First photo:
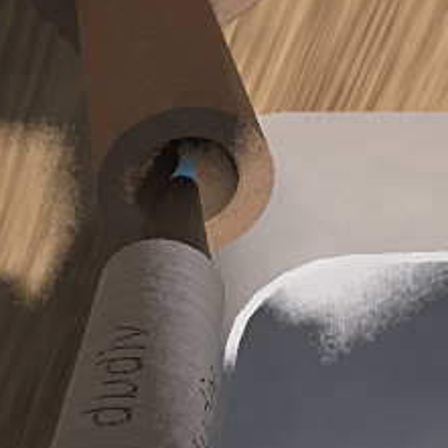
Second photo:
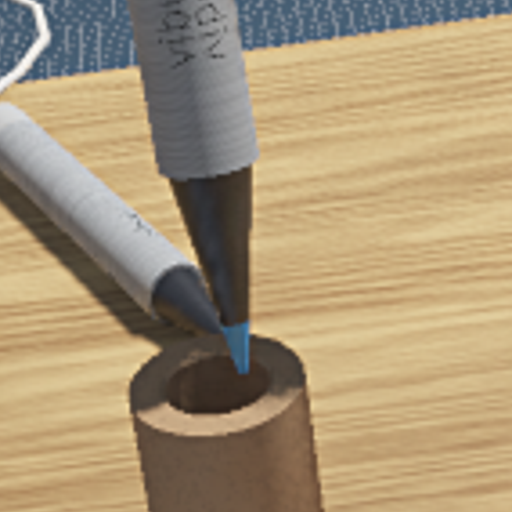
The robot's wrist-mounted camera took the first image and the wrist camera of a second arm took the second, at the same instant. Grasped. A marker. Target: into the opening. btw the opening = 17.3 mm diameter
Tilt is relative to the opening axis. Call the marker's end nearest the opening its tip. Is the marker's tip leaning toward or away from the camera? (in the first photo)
It's leaning away from the camera.
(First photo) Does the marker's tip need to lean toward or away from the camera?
It needs to lean toward the camera.
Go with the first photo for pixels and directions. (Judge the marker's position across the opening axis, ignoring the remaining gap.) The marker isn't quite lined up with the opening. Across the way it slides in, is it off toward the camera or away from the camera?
toward
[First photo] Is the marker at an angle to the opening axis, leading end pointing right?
Yes
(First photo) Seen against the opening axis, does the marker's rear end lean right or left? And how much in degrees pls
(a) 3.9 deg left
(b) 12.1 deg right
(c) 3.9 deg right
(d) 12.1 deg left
d
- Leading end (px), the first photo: x=187, y=161
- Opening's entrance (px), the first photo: x=186, y=185
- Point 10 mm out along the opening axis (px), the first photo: x=195, y=220
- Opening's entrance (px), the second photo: x=216, y=382
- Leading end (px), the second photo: x=243, y=371
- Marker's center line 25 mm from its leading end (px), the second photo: x=218, y=223
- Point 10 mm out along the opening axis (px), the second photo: x=208, y=329
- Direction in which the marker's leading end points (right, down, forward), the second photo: [0.16, 0.95, 0.26]
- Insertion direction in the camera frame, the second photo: [0.13, 0.87, 0.48]
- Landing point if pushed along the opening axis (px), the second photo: x=244, y=373
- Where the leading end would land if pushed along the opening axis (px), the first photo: x=187, y=160
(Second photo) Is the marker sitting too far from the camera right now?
Yes
